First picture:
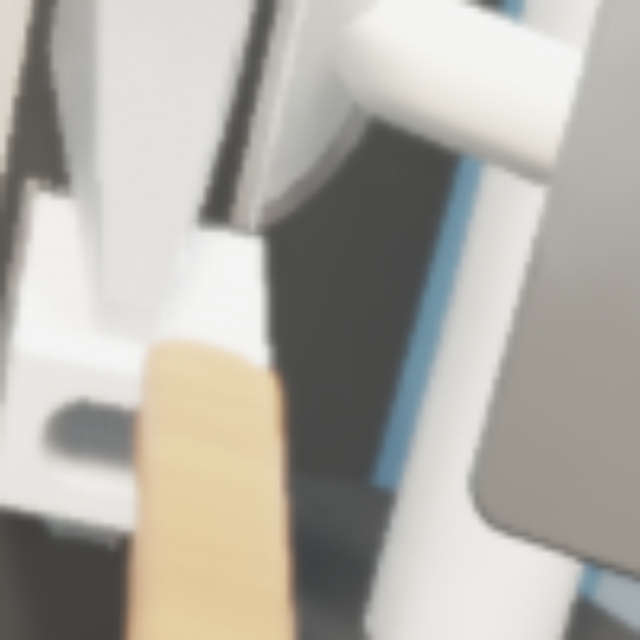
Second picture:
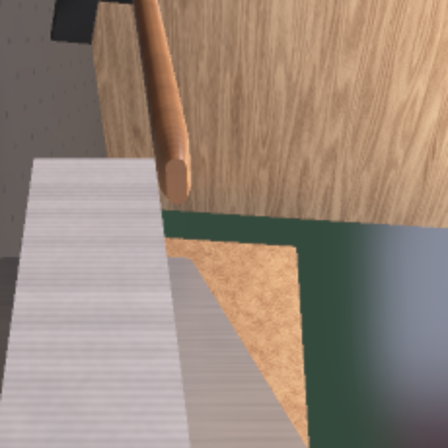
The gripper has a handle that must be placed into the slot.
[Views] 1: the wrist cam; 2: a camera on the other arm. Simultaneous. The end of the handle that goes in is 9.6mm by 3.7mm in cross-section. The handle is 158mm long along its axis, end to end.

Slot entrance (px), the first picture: [125, 451]
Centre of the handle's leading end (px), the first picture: [209, 357]
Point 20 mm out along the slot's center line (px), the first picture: [119, 560]
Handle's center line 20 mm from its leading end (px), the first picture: [209, 465]
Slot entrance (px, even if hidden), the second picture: [94, 230]
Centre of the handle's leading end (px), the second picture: [177, 181]
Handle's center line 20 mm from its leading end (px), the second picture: [160, 91]
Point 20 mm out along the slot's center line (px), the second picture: [95, 130]
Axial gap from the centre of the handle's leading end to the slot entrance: 2.7 mm
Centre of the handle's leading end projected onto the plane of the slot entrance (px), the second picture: [179, 196]
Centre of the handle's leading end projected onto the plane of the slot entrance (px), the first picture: [208, 345]
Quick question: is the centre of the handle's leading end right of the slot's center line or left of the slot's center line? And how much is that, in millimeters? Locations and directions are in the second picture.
9.2 mm right
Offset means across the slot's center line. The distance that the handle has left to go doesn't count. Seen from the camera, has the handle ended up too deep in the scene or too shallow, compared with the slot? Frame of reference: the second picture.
Too shallow
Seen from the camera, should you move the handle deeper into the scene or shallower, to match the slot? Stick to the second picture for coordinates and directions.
Deeper
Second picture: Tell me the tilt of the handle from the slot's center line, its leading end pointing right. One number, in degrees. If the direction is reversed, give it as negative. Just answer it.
1
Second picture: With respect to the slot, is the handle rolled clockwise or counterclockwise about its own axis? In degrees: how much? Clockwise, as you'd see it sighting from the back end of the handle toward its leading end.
5° clockwise
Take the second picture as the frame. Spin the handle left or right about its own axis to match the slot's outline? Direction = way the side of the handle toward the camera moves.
Right
